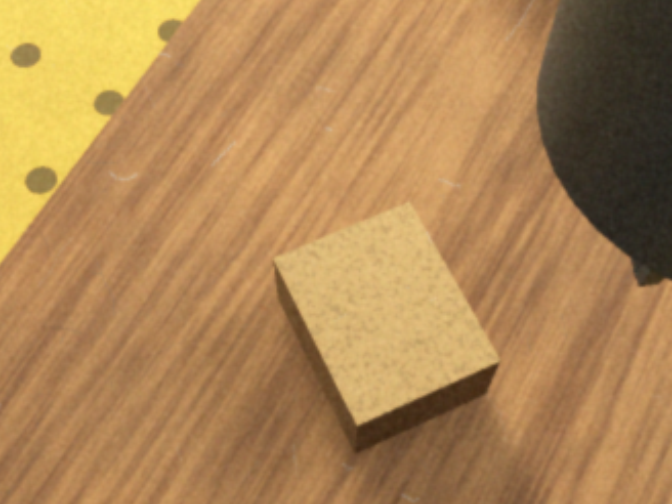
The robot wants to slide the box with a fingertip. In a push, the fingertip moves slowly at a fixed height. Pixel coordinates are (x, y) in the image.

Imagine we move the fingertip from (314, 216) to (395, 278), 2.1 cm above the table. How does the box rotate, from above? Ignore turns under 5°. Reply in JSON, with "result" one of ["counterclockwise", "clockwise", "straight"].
{"result": "clockwise"}
